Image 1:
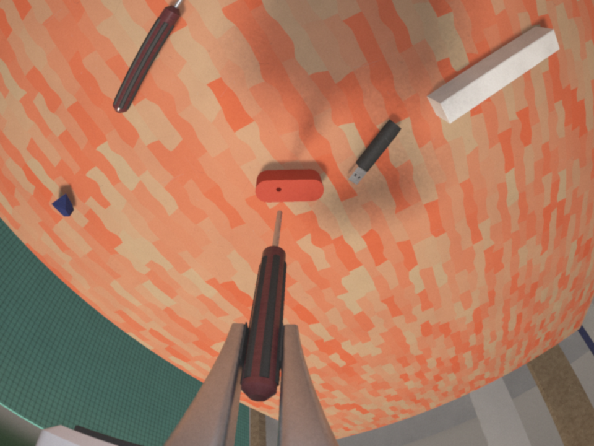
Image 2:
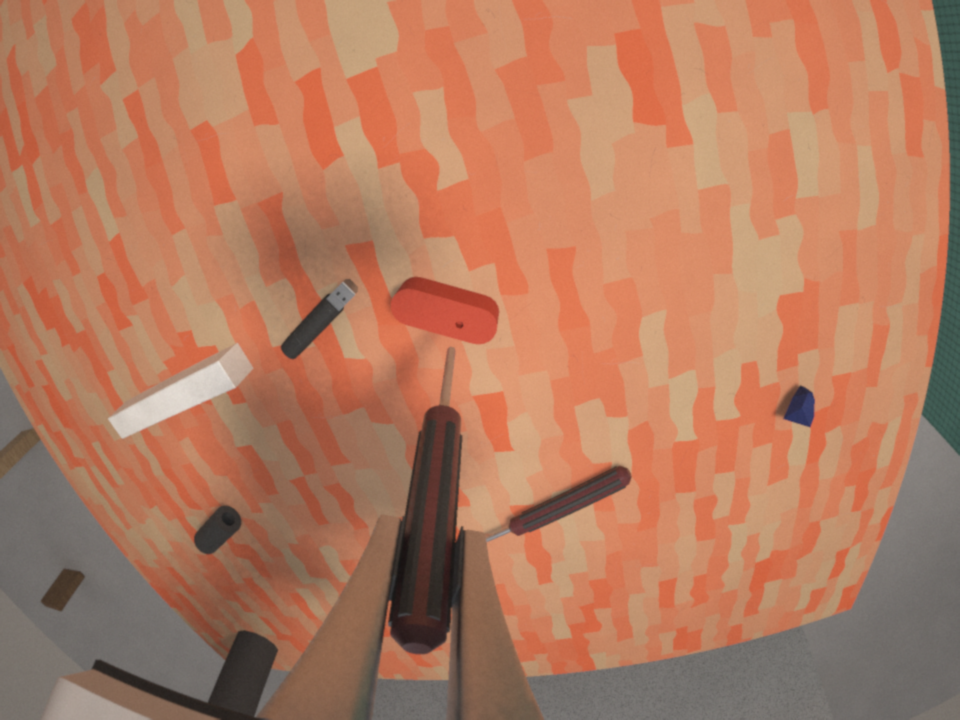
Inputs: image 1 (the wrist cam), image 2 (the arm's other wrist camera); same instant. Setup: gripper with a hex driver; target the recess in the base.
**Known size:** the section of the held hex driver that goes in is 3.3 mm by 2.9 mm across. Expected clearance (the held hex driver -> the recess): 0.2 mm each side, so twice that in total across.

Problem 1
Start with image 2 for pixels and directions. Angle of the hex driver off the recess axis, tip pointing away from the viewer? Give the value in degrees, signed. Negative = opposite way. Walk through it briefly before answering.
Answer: If it were straight, the hex driver would be seen about 28° from end-on
It's seen about 31° from end-on
Its back end leans 31 - 28 = 3° away from the viewer, so its tip points toward the viewer
=> -3
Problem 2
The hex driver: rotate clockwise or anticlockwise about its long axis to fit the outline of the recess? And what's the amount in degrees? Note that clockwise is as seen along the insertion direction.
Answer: Hard to tell from this view: probably between 14° clockwise and 19° anticlockwise. A closer look or another angle would help.
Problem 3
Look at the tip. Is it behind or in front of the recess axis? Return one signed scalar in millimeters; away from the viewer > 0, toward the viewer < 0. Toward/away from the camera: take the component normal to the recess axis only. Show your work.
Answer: Image 2: tip at (451, 349), recess at (459, 324)
Image 1: tip at (279, 212), recess at (278, 189)
Let g be the gap along the axis, d the offset away from image 2's camera, and s the offset to the right in image 2
s ≈ -0.2 mm
In image 2 it looks 9.6 mm out along the axis: 0.43 g + 0.9 d = 9.6
In image 1 it looks 13.3 mm out along the axis: 0.48 g - 0.88 d - 0.03 s = 13.3
Solving: g = 25.2 mm, d = -1.4 mm
=> -1.4
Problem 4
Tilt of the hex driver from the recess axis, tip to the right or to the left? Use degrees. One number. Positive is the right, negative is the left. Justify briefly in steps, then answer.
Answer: Tip at (451, 349)
50 mm back along its center line: (440, 440)
If it were straight, that would be at (427, 430)
The difference has a component of 15.2 px to the right
At about 3.52 px/mm, that's 15.2 / 3.52 = 4.3 mm
Its back end leans asin(4.3 / 50) = 5° that way, so its tip points to the left
=> -5
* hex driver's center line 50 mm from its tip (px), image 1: (272, 267)
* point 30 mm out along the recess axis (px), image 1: (279, 214)
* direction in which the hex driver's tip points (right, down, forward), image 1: [0.01, -0.53, 0.85]
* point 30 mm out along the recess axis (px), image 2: (449, 358)
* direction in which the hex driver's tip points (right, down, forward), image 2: [0.01, -0.53, 0.85]
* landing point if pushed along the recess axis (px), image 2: (459, 321)
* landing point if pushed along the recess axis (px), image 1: (279, 191)
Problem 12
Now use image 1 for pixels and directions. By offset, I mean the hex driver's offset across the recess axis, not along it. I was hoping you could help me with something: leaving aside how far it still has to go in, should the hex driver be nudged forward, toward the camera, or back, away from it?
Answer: forward
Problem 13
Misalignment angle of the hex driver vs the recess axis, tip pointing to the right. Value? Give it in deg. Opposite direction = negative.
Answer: 5
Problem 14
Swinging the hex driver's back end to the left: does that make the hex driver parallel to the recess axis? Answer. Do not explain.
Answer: no
